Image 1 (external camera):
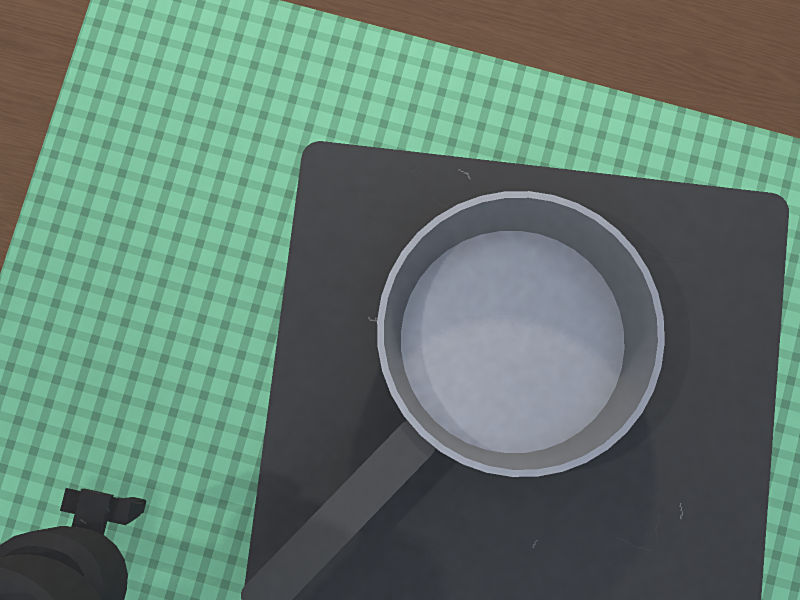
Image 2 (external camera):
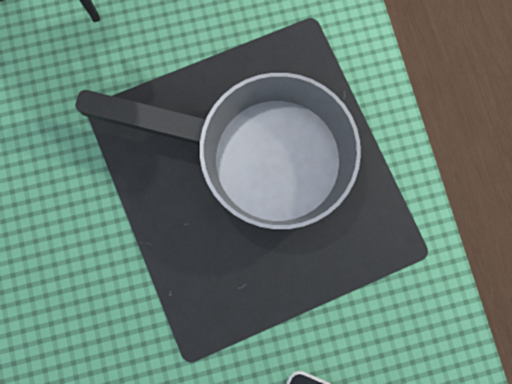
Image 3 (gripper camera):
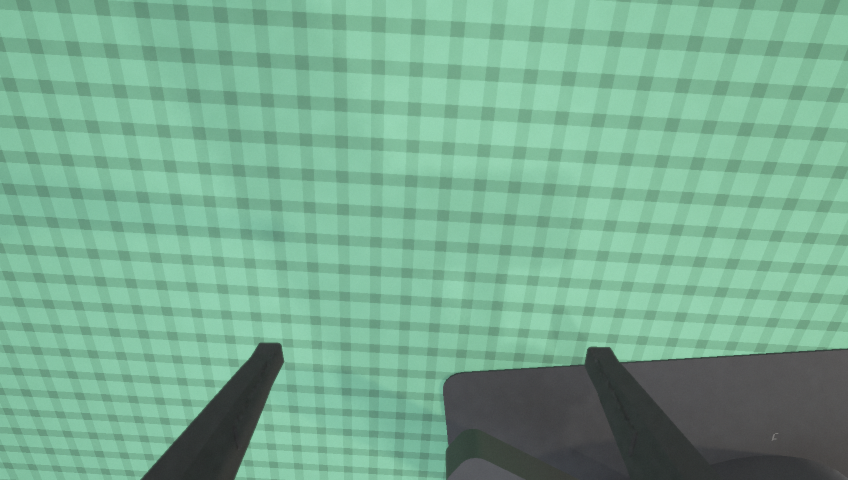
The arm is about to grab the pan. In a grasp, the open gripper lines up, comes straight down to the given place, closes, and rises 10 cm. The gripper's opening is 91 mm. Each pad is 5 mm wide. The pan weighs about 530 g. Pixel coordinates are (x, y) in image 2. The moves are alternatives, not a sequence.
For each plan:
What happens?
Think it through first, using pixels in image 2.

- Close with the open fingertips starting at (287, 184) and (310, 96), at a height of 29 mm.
Way in: a finger hits the pan at (317, 84).
Answer: A finger hits the pan on the way in.

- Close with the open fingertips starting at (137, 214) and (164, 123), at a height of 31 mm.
Way in: a finger hits the pan at (168, 114).
Answer: A finger hits the pan on the way in.
